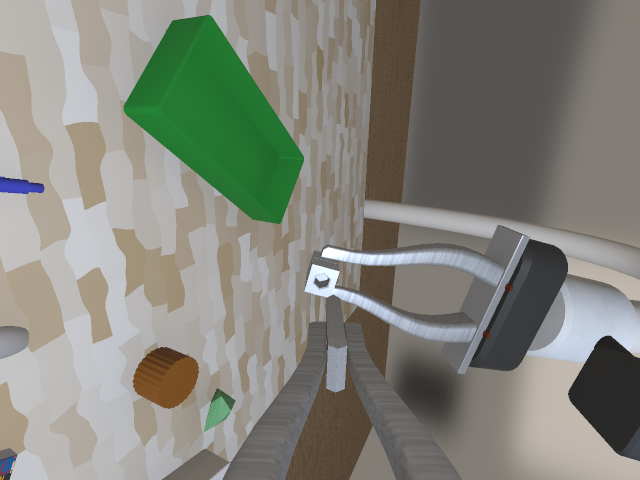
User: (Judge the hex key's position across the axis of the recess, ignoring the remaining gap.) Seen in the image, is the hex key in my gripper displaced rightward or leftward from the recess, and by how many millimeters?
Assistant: Rightward, 5.4 mm
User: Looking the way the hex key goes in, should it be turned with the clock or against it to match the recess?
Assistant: With it
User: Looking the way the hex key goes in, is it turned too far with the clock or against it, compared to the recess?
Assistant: Against it
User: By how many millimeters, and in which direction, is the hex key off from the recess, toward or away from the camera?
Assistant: 5.4 mm away from the camera
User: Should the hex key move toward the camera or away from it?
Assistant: toward
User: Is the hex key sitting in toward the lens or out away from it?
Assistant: out
